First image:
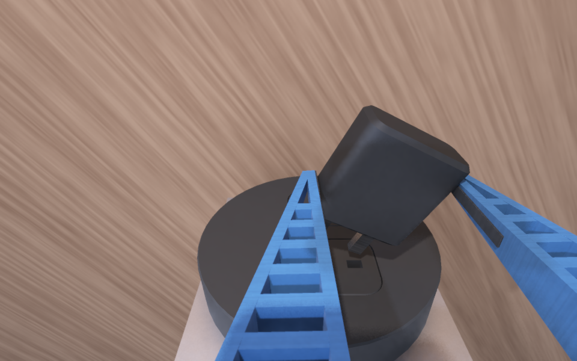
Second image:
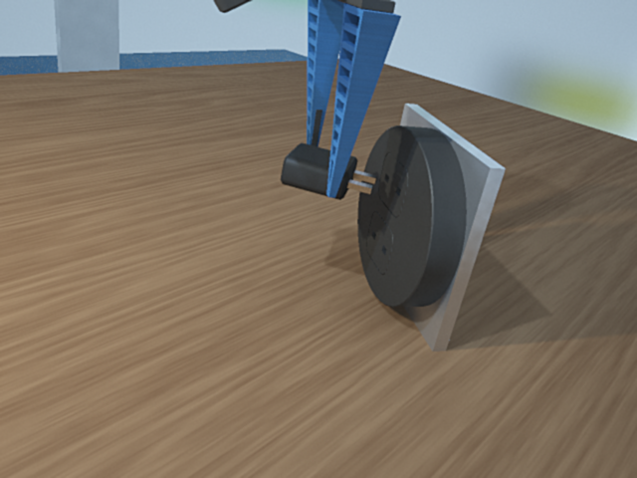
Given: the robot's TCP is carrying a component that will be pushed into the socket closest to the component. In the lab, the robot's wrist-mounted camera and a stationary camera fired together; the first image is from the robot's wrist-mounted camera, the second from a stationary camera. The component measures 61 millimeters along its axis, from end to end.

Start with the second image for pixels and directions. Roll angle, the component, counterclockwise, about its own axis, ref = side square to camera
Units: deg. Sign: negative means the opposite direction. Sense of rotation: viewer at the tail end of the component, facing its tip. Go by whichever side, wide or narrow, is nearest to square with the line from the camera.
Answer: -19
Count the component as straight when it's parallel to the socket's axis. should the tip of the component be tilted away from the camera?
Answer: yes
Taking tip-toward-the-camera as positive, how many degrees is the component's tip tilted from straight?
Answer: 25 degrees
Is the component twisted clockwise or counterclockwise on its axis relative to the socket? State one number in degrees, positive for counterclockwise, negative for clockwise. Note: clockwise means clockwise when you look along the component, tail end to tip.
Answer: 2
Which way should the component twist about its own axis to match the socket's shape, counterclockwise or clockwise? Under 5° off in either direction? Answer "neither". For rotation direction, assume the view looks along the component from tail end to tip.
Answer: neither
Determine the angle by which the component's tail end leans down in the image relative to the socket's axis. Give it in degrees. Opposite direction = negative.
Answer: -12
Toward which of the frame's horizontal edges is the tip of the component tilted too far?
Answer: Toward the bottom edge
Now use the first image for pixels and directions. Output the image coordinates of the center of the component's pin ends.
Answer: (332, 242)
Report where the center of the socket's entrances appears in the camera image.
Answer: (331, 264)
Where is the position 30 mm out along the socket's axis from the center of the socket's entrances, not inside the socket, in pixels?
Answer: (334, 214)
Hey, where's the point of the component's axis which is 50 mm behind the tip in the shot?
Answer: (401, 157)
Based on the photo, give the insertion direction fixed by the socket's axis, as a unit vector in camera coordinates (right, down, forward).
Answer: [0.03, 0.86, 0.52]
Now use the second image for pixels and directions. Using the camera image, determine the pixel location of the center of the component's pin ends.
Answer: (374, 184)
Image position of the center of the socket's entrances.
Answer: (392, 184)
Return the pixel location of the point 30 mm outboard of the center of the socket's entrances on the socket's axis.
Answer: (351, 182)
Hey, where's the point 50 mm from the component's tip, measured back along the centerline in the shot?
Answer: (304, 166)
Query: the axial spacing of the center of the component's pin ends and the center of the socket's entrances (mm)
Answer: 12.9 mm
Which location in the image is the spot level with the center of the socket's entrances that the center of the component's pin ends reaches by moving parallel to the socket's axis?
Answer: (392, 185)
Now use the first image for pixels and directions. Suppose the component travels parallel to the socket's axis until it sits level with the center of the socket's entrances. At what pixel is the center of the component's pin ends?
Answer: (331, 262)
